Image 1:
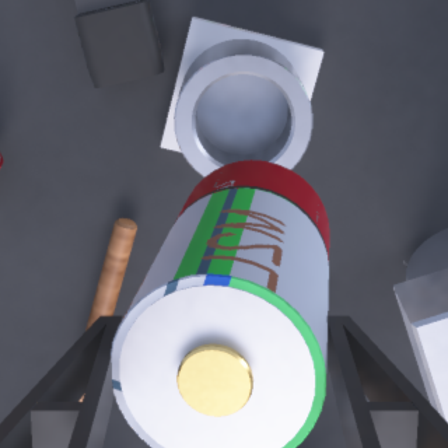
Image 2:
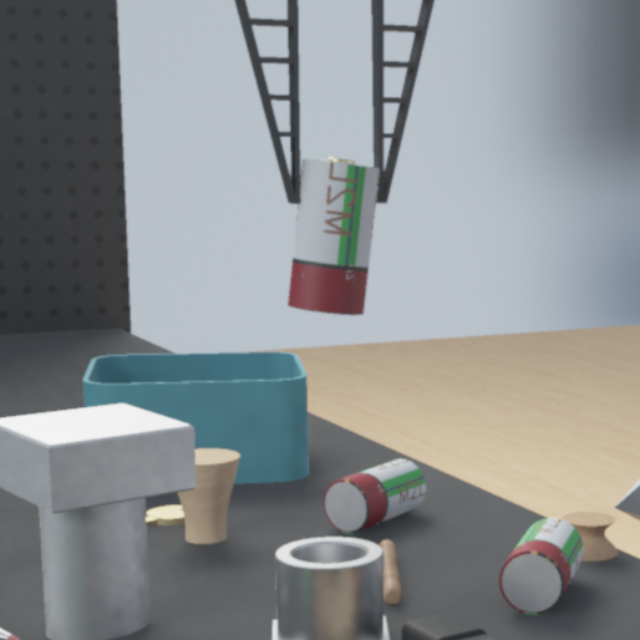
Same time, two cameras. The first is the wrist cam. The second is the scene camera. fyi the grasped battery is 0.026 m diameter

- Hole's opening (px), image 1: (243,122)
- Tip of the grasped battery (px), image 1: (254,231)
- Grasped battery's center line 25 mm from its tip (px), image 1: (239,290)
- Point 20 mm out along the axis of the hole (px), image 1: (245,140)
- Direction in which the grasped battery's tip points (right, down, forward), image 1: [0.13, -0.22, 0.97]
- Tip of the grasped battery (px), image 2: (325,310)
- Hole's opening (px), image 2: (329,551)
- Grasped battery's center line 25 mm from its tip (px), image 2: (333,237)
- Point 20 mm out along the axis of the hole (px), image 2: (328,497)
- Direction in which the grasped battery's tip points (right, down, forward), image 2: [-0.13, 0.98, 0.15]
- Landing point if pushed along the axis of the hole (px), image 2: (329,551)
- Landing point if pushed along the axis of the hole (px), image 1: (243,122)

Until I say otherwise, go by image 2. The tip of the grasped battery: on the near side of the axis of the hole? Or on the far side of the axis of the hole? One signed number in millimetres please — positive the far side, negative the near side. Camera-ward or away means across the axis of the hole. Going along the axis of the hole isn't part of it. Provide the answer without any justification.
0.0

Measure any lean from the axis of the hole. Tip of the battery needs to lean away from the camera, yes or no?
Yes

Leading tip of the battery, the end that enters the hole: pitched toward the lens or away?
Toward the lens

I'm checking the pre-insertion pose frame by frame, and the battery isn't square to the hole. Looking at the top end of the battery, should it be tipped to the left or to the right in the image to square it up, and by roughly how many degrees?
To the left, about 6.9°
